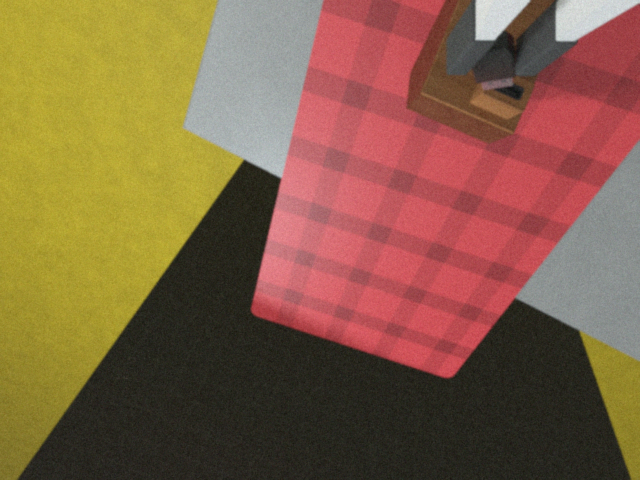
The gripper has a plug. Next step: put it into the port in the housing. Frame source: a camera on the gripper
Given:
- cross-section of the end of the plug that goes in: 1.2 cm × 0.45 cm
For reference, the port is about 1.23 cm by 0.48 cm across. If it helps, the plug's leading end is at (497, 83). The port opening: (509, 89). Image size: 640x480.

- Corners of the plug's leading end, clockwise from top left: (483, 80), (513, 75), (513, 85), (483, 90)
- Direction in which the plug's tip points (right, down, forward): [0.44, 0.11, 0.89]
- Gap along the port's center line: 0.019 m
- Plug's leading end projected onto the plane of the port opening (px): (479, 95)

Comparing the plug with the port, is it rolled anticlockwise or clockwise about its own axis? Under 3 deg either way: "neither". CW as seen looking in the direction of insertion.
Anticlockwise

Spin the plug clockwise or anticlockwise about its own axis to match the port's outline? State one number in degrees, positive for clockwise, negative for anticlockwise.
22

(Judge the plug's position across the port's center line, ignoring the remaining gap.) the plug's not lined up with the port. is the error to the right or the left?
to the left

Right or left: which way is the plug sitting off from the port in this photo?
left

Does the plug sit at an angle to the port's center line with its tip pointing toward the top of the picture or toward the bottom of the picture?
Down

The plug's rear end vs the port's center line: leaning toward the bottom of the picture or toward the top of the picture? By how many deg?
Up, 8 deg

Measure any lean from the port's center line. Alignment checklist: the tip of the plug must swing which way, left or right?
left

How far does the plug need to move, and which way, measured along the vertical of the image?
3 mm toward the top

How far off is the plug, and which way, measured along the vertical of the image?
3 mm toward the bottom
